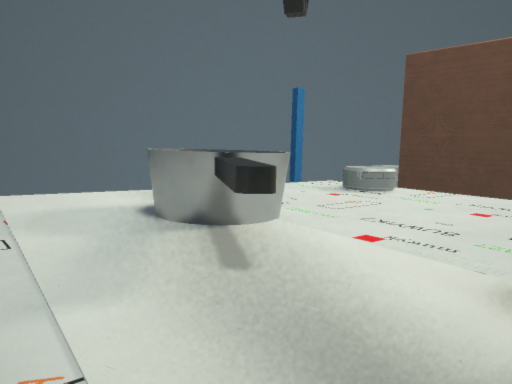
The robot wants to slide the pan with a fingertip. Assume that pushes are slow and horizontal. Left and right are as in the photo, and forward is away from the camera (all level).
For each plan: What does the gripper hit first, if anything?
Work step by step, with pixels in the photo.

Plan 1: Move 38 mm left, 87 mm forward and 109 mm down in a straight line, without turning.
Path of the gripper's tip: (295, 14) to (250, 139)
Height above the table: 181 mm to 73 mm
Nothing is in the way.
Answer: Nothing
